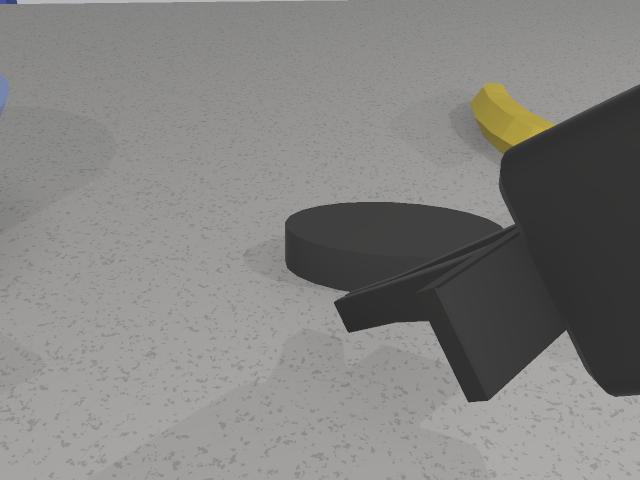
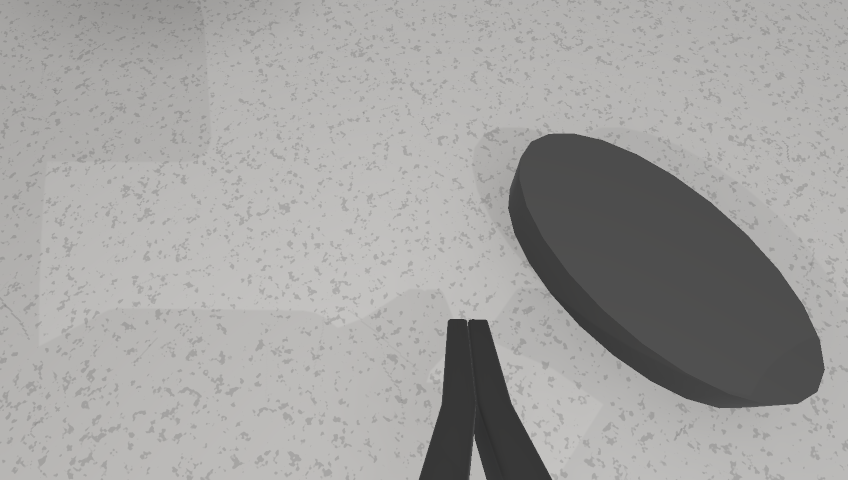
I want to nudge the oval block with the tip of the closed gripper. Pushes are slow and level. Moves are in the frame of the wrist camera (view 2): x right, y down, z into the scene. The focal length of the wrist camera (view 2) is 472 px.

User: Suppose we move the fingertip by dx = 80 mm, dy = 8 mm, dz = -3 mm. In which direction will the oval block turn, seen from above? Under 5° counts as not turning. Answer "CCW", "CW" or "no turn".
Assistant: CCW
